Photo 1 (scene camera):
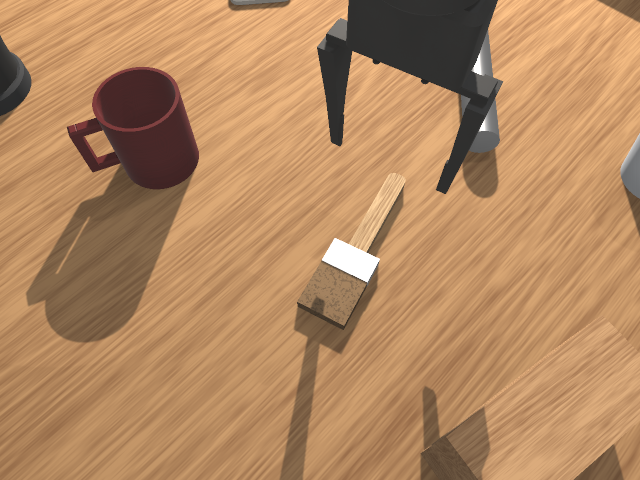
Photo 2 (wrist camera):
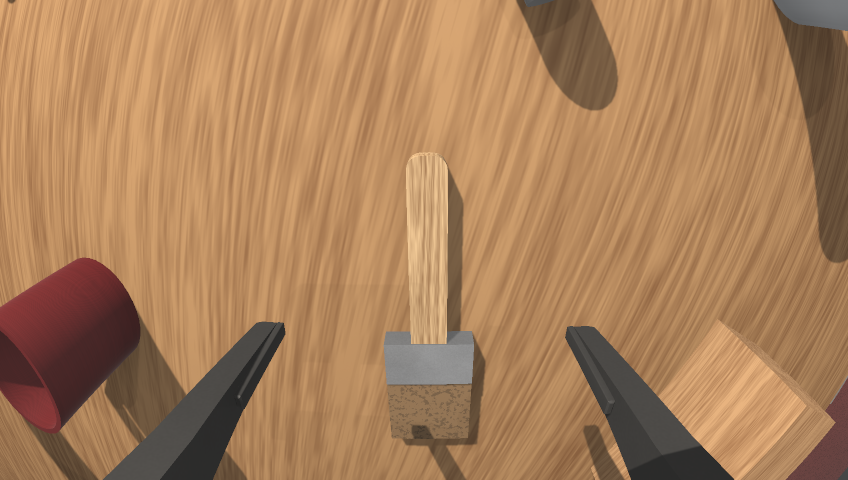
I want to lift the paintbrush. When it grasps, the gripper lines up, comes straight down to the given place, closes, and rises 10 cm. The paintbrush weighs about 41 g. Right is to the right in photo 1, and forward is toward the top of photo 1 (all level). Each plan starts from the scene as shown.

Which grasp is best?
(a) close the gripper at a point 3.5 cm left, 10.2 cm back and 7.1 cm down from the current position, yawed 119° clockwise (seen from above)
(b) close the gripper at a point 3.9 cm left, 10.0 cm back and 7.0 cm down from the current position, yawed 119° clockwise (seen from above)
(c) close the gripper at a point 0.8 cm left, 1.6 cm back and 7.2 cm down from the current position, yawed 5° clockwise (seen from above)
(c)

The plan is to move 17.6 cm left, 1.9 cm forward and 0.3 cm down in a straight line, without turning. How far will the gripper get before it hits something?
About 14.4 cm

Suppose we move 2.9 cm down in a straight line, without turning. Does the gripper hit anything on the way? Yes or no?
No
